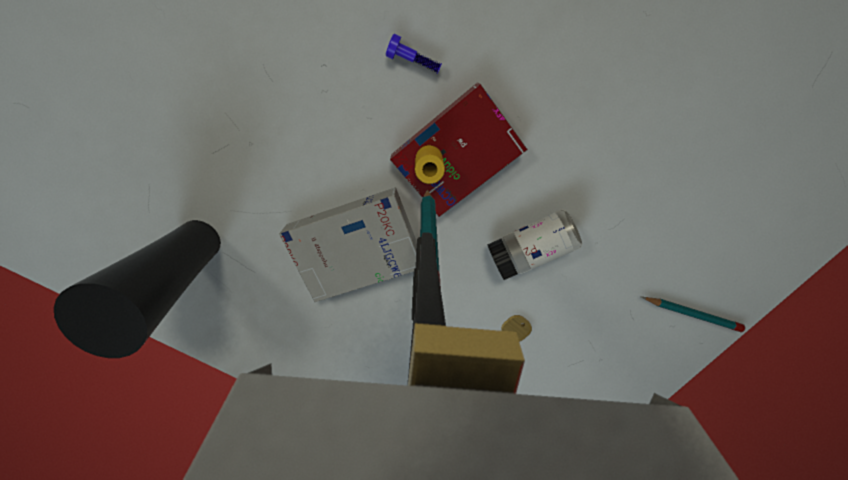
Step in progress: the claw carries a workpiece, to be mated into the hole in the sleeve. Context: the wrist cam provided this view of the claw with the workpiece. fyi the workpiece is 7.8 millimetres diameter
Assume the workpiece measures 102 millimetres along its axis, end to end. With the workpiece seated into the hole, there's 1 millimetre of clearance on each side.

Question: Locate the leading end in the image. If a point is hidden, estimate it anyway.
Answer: (427, 190)
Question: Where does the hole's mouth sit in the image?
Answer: (429, 169)
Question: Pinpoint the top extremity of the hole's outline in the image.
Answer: (429, 161)
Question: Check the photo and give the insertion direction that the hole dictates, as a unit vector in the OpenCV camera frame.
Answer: [-0.01, -0.40, 0.92]
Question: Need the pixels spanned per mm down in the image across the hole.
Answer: 1.5
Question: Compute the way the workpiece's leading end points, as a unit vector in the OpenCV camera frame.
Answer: [0.00, -0.44, 0.90]
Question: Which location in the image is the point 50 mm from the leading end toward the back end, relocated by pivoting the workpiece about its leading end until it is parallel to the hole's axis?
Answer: (429, 222)
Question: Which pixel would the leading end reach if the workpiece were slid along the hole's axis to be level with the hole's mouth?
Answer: (426, 174)
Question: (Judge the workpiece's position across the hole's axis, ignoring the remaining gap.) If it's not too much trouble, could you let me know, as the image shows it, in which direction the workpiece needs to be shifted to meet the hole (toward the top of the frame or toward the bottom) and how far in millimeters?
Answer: Toward the top of the frame, 3.2 mm
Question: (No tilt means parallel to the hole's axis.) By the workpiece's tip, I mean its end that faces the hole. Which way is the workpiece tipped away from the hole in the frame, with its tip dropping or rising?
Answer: rising
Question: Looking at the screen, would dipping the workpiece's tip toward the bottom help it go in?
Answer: Yes
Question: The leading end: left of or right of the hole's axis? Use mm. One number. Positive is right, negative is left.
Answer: -2.0
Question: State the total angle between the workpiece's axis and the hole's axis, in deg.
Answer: 3 degrees
